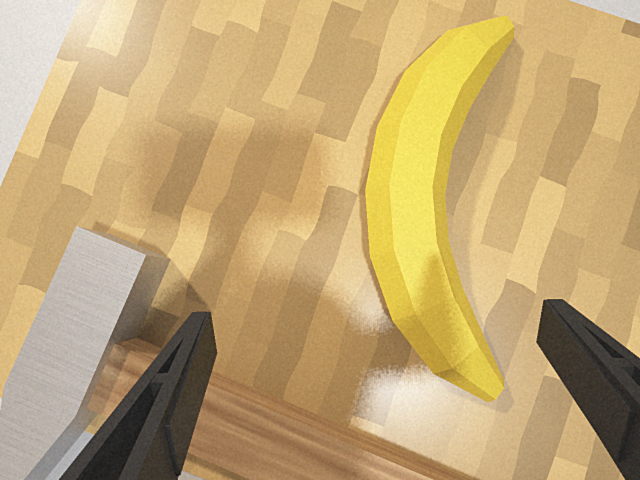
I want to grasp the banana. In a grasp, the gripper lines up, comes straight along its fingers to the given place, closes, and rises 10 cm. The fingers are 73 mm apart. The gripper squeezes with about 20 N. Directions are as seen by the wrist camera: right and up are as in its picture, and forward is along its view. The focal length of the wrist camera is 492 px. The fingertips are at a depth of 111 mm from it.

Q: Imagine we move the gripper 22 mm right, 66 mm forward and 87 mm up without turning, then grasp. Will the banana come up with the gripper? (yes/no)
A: no

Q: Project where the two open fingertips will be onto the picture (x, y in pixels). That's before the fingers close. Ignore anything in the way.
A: (314, 55) and (518, 46)
